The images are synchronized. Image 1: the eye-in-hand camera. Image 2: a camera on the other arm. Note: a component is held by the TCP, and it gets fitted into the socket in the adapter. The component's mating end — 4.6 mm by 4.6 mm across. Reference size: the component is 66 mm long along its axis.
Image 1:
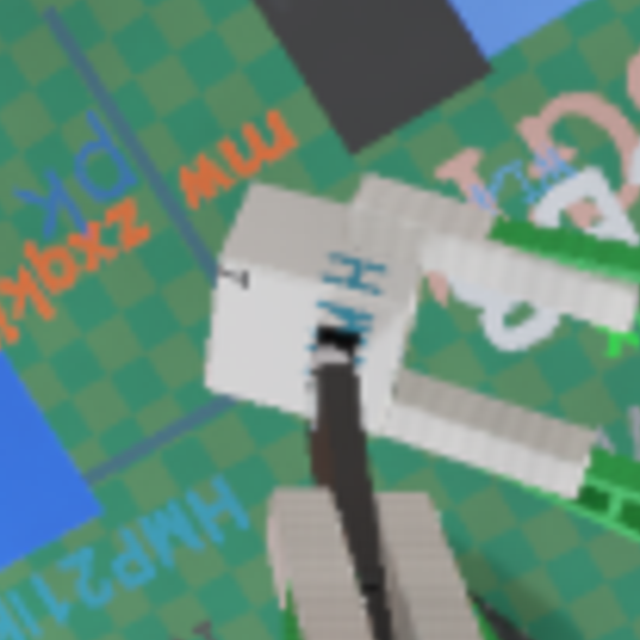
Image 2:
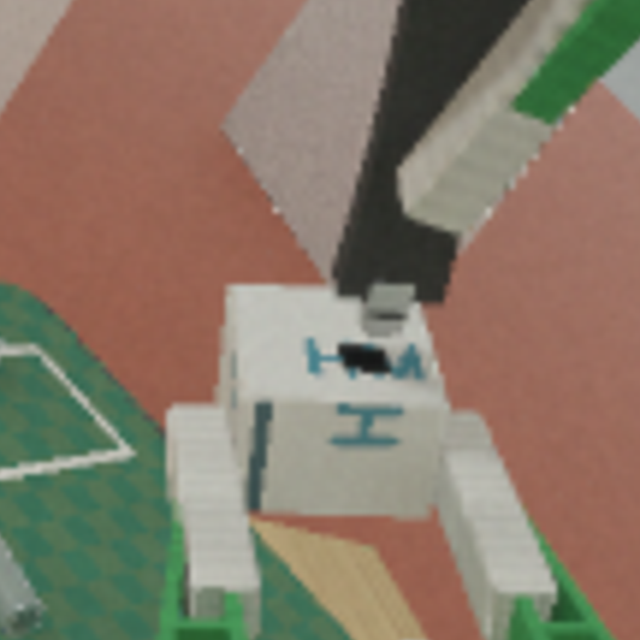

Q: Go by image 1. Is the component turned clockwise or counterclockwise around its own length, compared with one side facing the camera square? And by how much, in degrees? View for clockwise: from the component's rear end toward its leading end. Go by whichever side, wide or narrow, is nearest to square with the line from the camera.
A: Hard to tell from this view: somewhere between 22° clockwise and 32° counterclockwise. I'd look again from closer, or from another side.

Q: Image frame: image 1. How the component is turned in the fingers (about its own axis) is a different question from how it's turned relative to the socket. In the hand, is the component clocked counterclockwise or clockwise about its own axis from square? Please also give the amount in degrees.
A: Can't tell exactly from this view: somewhere between 23° clockwise and 16° counterclockwise. I'd look again from closer, or from another side.

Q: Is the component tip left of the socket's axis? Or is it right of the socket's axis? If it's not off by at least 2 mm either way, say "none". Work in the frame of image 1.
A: none

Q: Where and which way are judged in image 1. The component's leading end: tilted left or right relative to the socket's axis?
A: left

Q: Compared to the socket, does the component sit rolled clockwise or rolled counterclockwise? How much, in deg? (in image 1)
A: Unclear from this view: somewhere between 23° clockwise and 15° counterclockwise. I'd look again from closer, or from another side.
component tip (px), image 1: (324, 352)
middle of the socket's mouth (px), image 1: (336, 344)
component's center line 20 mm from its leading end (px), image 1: (341, 476)
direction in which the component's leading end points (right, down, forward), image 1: [-0.01, -0.74, 0.67]
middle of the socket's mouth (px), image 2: (364, 358)
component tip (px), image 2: (375, 331)
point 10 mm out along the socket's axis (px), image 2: (376, 280)
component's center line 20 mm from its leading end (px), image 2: (409, 207)
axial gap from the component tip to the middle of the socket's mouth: 3.0 mm
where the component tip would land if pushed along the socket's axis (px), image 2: (371, 354)
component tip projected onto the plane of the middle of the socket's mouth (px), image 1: (330, 336)
